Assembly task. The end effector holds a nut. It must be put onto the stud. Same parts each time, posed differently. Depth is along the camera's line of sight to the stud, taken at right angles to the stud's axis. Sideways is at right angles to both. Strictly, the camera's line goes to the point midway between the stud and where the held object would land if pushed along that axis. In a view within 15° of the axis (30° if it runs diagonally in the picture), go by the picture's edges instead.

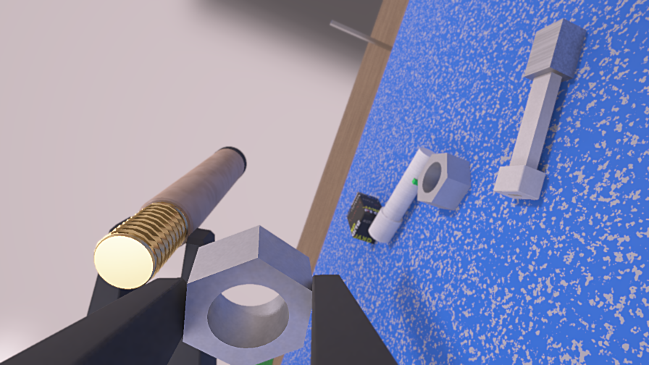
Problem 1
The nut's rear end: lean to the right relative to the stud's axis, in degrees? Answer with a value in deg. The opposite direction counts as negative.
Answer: 10

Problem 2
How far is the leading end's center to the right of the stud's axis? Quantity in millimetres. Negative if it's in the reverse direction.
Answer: 28

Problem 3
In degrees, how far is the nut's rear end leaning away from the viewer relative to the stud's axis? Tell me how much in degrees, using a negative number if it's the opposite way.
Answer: 1
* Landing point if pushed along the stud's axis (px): [254, 270]
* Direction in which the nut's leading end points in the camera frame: [-0.13, -0.38, 0.92]

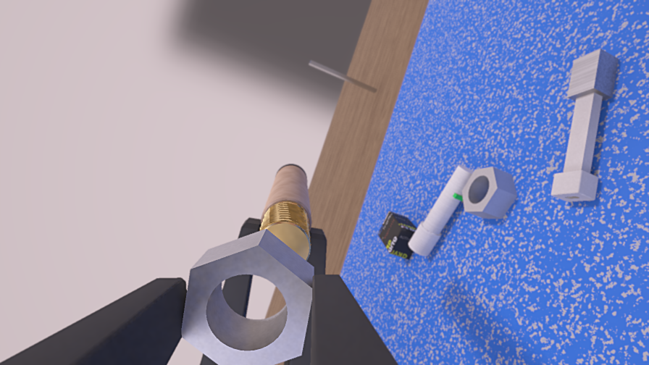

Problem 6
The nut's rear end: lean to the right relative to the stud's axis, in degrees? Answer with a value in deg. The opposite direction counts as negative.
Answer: -3

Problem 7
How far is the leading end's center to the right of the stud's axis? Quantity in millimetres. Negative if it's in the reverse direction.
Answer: -5

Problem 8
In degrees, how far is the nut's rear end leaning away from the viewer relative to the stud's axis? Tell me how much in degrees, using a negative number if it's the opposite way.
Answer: -2
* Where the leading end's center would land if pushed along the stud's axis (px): [262, 262]
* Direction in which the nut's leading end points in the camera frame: [-0.03, -0.13, 0.99]

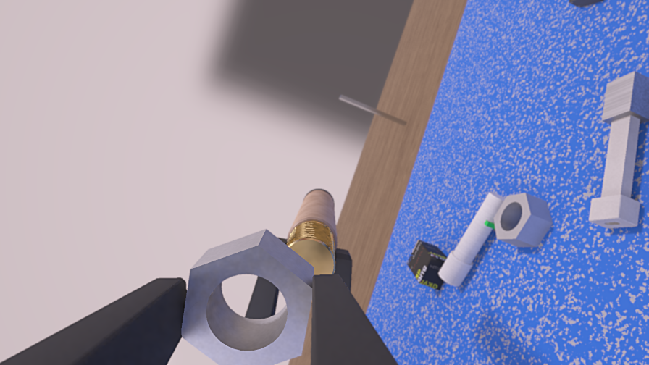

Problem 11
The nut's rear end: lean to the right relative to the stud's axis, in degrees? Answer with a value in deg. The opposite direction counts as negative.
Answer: 3

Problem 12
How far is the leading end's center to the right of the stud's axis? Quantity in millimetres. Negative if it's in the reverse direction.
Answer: -11

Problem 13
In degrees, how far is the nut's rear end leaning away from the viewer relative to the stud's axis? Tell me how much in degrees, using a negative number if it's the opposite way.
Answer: 1
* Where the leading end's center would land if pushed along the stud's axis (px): [266, 267]
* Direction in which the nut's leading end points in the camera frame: [-0.03, -0.13, 0.99]

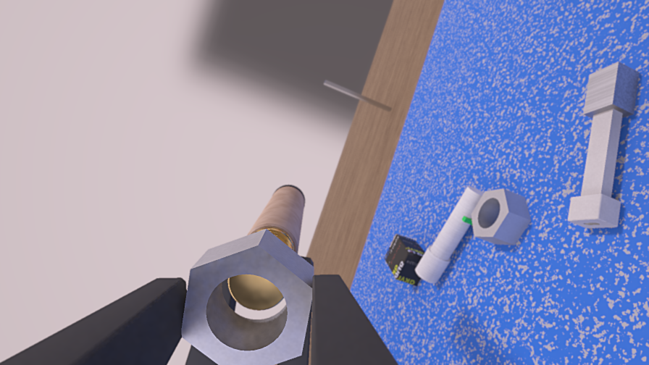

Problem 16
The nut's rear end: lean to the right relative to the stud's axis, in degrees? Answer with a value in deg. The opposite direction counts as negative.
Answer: 0

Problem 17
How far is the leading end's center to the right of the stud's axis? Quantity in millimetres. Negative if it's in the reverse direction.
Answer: 0

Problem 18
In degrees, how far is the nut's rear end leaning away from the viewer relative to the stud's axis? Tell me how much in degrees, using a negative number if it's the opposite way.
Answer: 0
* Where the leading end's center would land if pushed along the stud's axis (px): [258, 282]
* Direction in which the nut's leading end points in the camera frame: [-0.03, -0.13, 0.99]

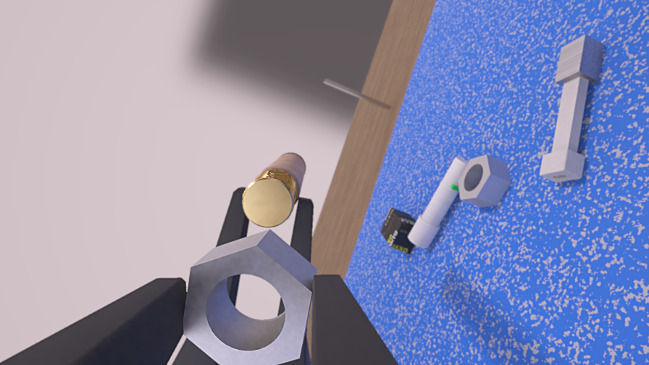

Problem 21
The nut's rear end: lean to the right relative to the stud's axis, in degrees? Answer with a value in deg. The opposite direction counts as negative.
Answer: -5

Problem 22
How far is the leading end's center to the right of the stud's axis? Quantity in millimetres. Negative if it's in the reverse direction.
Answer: 8
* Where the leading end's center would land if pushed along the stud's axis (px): [271, 254]
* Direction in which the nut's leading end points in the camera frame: [0.07, -0.13, 0.99]

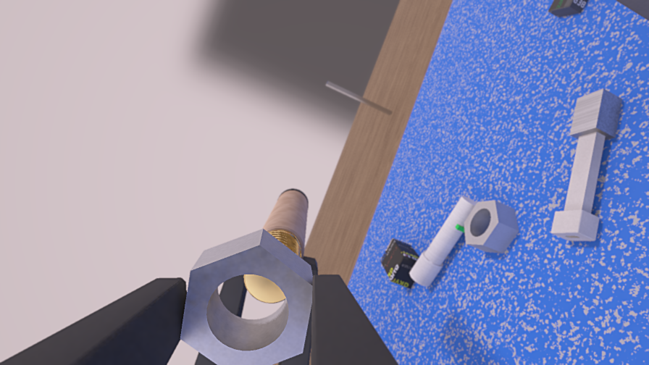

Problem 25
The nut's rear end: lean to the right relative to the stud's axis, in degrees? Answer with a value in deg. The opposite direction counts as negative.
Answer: 4

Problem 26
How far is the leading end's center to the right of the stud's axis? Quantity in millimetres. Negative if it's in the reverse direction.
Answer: -4
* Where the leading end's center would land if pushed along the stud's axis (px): [262, 264]
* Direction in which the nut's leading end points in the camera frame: [-0.10, -0.13, 0.99]

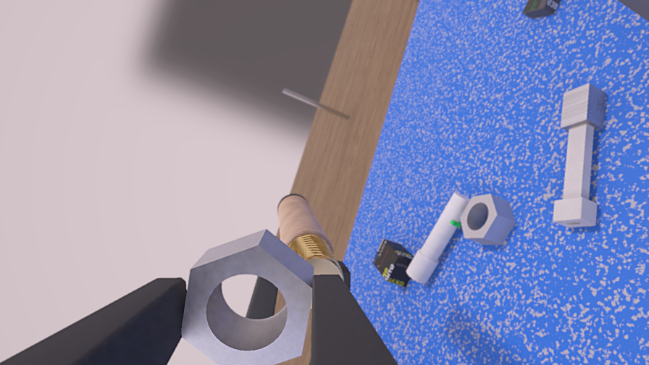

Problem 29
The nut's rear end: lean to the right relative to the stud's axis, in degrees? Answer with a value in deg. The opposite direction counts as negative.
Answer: -6

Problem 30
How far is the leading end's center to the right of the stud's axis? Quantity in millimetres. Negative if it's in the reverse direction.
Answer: -15

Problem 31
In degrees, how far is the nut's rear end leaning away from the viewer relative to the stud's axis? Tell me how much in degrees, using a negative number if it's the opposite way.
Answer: 0
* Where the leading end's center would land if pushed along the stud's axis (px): [258, 273]
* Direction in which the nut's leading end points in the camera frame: [-0.03, -0.13, 0.99]

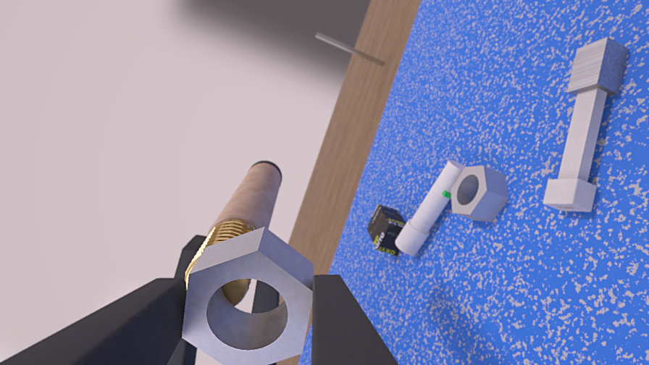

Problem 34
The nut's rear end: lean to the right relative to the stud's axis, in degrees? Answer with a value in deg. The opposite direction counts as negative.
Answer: 0

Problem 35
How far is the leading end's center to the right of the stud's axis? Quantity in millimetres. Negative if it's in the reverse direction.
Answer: 9

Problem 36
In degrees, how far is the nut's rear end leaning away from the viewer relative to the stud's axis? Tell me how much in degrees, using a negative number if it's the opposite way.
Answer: 0
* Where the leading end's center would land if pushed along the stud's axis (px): [256, 281]
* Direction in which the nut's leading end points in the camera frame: [-0.04, -0.25, 0.97]
